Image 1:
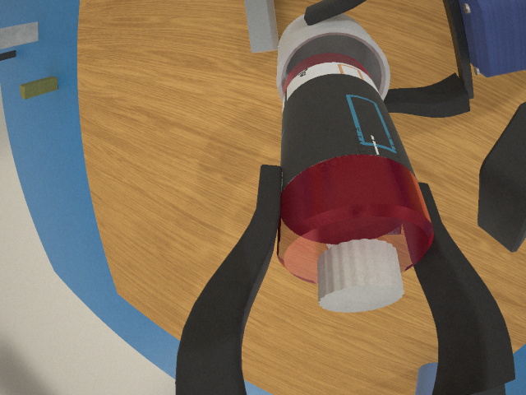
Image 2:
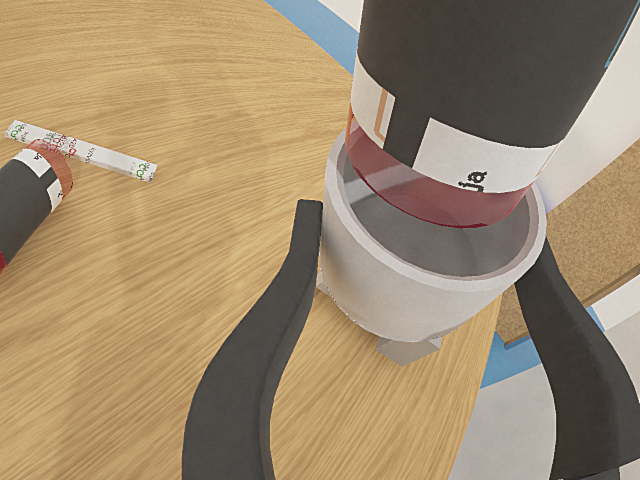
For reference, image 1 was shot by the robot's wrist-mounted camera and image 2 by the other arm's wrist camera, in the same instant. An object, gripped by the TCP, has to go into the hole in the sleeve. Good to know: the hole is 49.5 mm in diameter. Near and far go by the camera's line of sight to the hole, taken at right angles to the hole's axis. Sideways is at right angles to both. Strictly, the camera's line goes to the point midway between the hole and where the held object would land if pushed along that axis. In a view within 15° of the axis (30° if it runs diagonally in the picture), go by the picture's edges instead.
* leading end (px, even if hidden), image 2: [436, 156]
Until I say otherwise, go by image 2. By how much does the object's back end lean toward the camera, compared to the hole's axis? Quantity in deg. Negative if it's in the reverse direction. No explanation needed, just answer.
-1
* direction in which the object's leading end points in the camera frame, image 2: [-0.07, 0.53, 0.85]
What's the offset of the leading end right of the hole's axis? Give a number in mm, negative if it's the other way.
-4
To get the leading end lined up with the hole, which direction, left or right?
right
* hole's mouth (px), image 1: [334, 82]
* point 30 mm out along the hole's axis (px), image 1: [345, 115]
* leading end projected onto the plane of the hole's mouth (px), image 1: [327, 90]
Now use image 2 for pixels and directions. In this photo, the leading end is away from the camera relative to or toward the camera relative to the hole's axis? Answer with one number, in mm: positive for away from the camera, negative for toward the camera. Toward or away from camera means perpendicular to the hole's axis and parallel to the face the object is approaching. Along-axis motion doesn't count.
3
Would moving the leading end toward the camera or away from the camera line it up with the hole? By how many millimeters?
toward, 3 mm
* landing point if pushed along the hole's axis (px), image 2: [432, 163]
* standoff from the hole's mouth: 3 mm
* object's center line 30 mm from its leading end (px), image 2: [478, 47]
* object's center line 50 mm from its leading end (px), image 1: [342, 161]
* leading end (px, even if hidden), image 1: [328, 92]
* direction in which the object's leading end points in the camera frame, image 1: [0.05, -0.78, 0.63]
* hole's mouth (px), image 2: [445, 180]
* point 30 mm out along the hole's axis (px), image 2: [493, 75]
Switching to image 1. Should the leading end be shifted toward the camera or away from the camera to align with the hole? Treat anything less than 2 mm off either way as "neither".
toward
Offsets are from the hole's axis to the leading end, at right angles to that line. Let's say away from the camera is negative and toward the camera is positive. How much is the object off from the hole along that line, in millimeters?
-3 mm
